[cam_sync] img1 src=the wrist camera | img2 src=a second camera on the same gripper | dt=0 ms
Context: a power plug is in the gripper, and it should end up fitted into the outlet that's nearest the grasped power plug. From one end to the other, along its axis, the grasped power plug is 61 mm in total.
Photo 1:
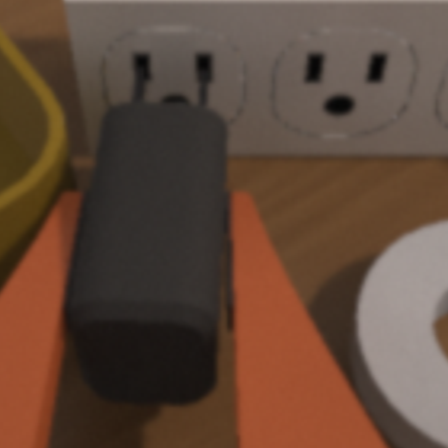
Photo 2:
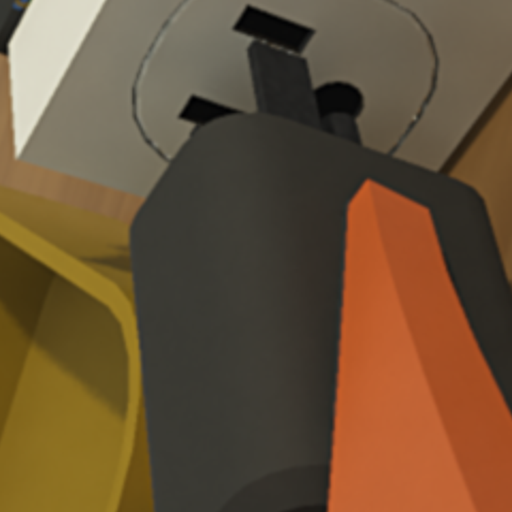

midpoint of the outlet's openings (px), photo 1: [174, 85]
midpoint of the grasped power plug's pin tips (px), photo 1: [173, 96]
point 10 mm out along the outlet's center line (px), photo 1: [172, 121]
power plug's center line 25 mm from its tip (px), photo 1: [163, 193]
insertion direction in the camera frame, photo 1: [-0.01, -0.79, 0.61]
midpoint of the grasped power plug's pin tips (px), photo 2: [288, 109]
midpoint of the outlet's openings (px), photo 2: [287, 89]
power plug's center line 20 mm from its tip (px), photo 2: [314, 243]
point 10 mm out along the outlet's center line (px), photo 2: [302, 148]
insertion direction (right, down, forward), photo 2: [-0.21, -0.70, 0.68]
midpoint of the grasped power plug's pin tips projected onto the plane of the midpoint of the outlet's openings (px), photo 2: [283, 88]
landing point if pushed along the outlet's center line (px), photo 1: [173, 84]
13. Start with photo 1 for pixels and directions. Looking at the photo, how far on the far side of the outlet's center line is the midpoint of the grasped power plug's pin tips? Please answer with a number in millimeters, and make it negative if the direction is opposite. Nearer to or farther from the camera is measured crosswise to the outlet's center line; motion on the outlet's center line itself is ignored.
-0.5
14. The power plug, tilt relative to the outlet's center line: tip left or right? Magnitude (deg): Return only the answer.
3° right
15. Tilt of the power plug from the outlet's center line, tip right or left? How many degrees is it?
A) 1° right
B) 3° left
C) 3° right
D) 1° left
C
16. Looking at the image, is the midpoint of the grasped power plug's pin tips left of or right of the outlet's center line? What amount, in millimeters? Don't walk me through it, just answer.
0.1 mm left
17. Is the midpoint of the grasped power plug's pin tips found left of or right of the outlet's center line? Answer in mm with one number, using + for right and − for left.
-0.1
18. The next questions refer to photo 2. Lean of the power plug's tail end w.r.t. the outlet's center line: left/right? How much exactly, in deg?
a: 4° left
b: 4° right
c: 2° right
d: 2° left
d
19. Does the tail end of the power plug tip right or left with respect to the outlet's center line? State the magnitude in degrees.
2° left
